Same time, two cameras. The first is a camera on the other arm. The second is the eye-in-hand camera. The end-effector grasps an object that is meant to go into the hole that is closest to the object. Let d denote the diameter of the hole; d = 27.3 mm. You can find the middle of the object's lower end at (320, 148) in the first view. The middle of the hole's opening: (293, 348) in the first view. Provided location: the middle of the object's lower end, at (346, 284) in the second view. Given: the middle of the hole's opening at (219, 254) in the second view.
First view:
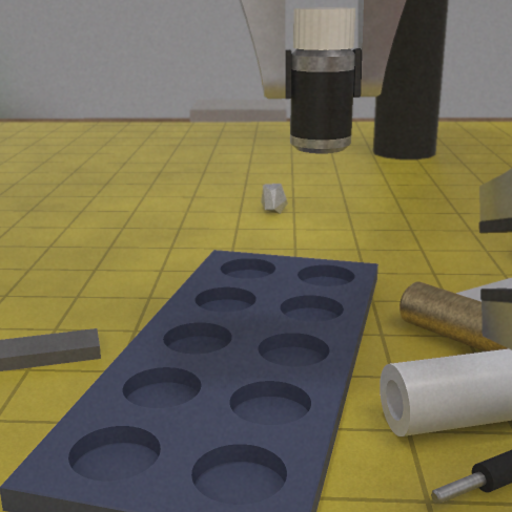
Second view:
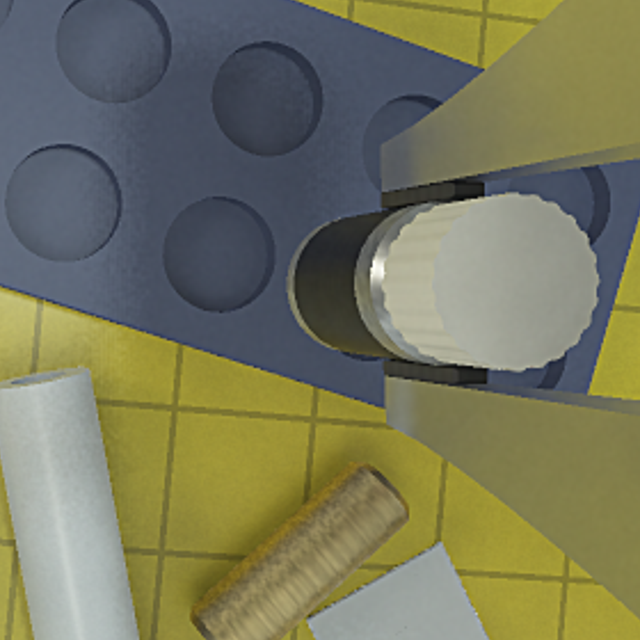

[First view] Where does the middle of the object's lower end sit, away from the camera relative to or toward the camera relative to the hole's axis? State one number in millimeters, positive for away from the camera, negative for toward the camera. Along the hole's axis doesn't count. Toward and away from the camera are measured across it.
-1.6
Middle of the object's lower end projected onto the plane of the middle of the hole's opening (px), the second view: (209, 287)
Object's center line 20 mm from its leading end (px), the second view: (407, 283)
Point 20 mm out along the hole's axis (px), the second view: (246, 251)

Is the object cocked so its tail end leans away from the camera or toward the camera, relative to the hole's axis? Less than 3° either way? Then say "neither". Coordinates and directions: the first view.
neither
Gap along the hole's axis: 78.1 mm
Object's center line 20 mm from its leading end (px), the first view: (322, 88)
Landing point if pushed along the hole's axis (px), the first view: (314, 351)

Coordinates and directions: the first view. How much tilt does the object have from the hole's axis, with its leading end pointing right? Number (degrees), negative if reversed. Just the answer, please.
0
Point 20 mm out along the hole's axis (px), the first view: (294, 301)

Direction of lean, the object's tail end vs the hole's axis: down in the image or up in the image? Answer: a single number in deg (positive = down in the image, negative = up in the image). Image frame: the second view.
0
